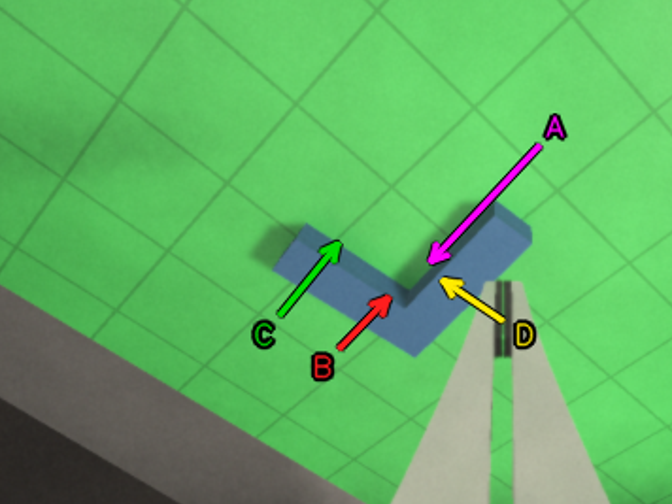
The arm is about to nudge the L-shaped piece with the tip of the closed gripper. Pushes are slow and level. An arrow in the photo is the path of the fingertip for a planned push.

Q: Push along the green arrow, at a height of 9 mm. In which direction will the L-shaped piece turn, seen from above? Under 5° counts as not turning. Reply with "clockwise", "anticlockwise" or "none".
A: clockwise
